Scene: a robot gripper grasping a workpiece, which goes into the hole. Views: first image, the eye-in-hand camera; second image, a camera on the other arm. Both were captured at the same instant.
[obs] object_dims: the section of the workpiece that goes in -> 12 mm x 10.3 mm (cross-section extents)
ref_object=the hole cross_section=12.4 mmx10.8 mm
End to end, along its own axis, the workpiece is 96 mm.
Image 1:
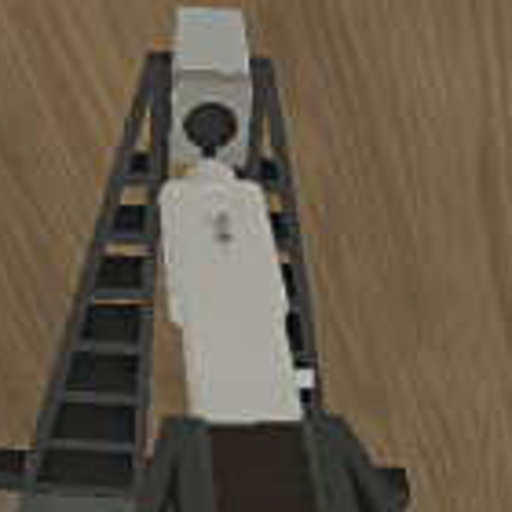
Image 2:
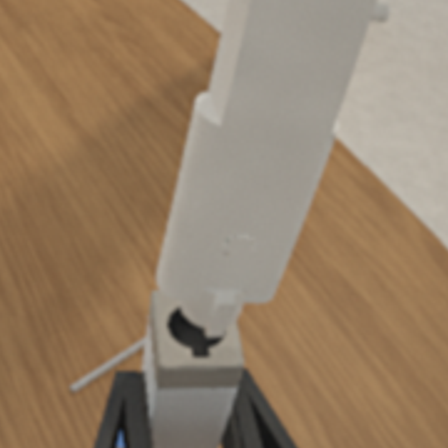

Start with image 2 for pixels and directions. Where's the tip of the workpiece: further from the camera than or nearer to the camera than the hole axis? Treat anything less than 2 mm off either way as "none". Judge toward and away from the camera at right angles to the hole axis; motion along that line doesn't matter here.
nearer
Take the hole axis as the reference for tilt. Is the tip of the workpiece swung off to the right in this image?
No.
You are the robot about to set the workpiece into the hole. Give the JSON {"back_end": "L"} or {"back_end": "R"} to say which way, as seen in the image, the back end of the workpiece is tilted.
{"back_end": "R"}
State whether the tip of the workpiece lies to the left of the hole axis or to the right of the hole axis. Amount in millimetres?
right, 1.3 mm
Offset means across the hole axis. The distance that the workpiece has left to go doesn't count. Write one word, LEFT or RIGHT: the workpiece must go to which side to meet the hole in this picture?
LEFT
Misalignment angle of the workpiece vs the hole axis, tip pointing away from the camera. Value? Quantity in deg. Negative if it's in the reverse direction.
0
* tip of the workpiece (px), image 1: (208, 182)
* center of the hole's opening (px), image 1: (210, 126)
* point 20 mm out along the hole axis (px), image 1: (212, 178)
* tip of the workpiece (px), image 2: (209, 305)
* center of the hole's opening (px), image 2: (196, 326)
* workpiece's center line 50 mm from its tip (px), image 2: (293, 27)
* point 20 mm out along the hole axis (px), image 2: (212, 244)
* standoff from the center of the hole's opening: 12.0 mm
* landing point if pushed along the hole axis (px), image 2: (199, 351)
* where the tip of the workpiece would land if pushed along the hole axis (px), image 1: (207, 151)
